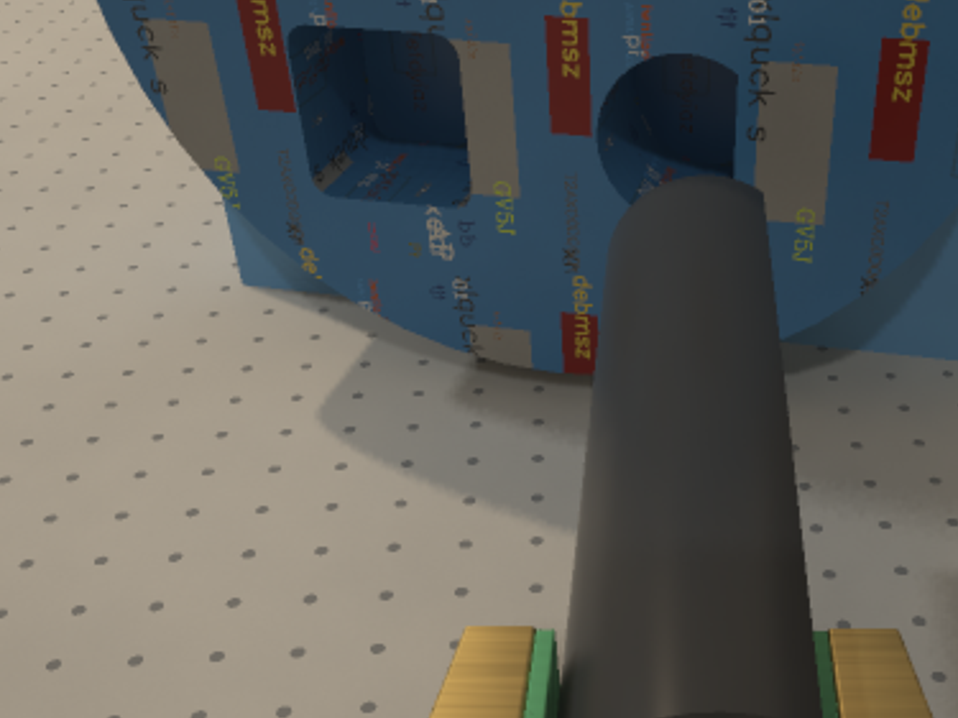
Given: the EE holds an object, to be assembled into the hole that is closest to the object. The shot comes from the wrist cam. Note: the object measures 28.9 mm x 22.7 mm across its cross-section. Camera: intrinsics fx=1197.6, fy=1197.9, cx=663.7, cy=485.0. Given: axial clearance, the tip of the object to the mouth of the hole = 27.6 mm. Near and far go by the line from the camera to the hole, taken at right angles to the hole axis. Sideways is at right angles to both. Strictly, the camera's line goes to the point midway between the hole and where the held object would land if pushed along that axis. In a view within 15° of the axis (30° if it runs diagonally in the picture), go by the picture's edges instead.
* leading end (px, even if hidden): (704, 262)
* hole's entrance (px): (683, 144)
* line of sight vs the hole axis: 24°
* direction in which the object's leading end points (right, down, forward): [0.01, -0.63, 0.78]
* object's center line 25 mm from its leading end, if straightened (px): (671, 346)
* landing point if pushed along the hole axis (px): (732, 189)
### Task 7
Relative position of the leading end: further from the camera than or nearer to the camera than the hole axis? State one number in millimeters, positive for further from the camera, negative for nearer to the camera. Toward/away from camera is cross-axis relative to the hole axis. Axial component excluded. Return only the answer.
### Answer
3.5
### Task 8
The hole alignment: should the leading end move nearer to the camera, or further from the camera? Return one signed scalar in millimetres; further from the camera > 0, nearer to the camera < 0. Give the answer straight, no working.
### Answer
-3.5
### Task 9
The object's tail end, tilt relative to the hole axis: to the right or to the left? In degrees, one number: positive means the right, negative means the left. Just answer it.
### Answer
11
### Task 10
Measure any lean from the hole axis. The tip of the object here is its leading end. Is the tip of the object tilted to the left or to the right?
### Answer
The tip is tilted to the left.
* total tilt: 11°
